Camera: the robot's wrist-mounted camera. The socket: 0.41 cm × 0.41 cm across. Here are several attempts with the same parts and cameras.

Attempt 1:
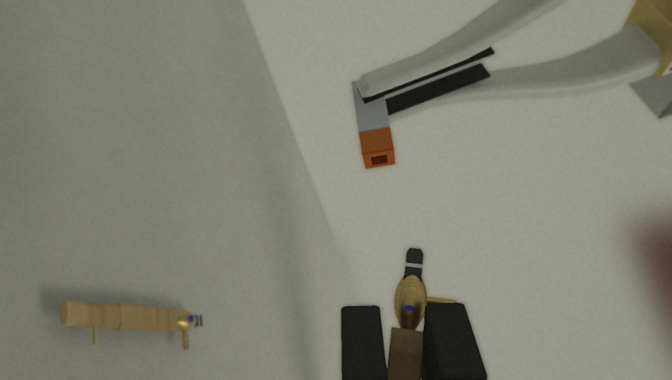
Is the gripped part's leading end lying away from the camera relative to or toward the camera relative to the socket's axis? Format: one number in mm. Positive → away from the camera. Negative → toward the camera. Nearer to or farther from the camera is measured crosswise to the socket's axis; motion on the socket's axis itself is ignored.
0.0
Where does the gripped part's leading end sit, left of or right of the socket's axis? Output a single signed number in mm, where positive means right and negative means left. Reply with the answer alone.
4.7

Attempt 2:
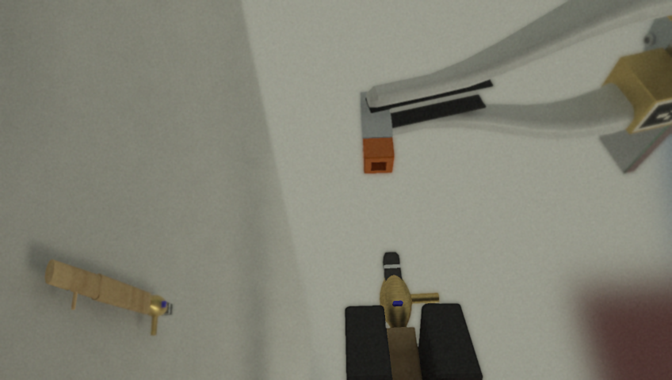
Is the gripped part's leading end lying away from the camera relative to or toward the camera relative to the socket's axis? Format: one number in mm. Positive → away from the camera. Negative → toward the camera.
-0.7
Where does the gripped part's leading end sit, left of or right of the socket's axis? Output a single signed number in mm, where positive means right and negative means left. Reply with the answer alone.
1.0

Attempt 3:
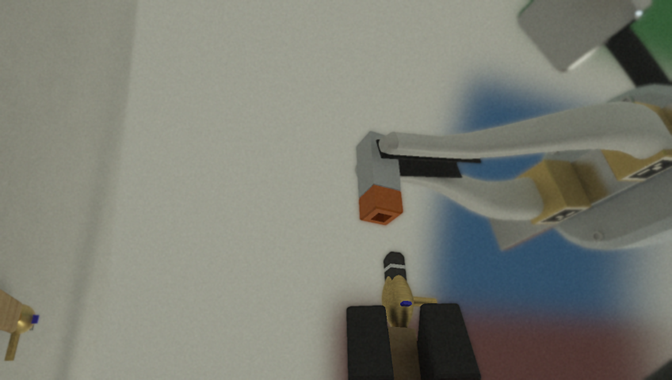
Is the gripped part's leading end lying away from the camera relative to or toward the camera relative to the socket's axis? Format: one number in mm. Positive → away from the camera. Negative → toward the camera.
-0.7
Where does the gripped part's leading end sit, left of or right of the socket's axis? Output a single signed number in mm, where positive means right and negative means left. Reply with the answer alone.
2.1

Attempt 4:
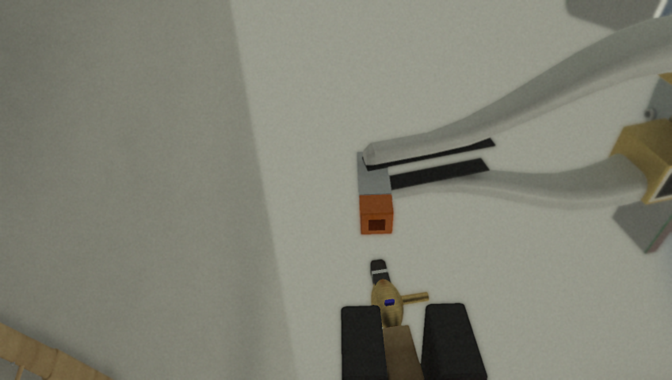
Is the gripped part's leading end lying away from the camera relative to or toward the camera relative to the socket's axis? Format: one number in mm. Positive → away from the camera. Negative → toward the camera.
6.4
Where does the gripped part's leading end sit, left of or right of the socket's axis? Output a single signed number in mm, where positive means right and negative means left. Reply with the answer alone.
-1.0

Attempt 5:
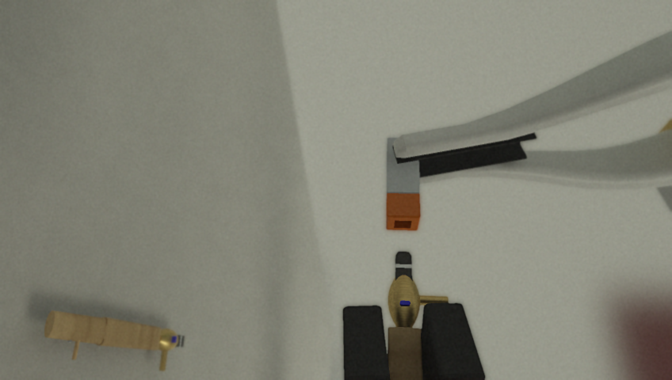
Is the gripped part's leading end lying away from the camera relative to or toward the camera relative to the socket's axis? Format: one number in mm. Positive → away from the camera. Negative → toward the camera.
0.0
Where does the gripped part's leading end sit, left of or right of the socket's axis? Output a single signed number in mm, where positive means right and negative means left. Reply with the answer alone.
0.0

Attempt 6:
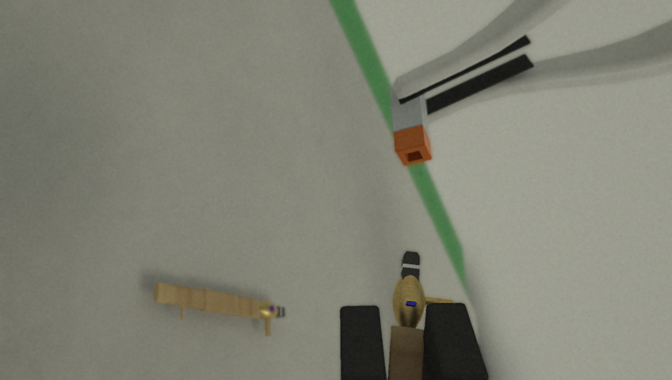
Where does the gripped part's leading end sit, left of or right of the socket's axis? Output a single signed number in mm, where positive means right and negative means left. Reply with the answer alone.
-2.7

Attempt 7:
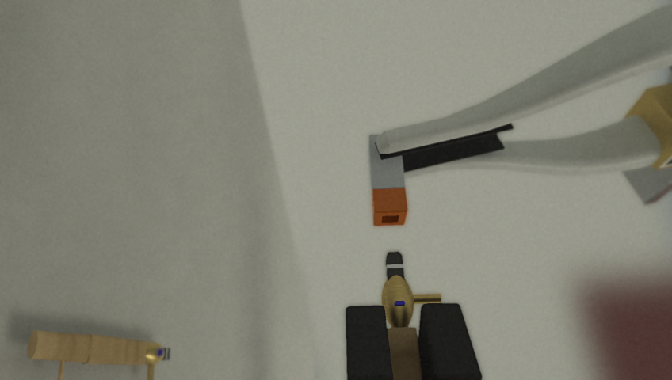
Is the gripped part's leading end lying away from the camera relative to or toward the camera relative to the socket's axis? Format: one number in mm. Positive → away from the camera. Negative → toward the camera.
0.0
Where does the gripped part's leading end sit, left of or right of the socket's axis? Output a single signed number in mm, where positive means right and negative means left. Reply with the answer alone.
0.0

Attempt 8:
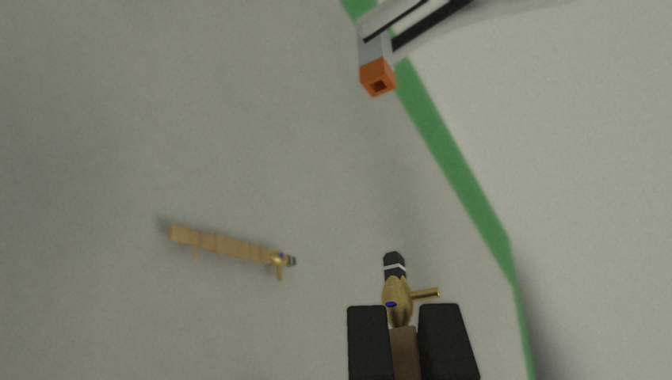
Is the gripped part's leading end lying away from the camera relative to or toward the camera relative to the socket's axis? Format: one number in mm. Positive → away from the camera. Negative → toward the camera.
0.1
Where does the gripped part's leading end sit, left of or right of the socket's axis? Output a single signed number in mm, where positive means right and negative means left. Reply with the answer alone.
0.0
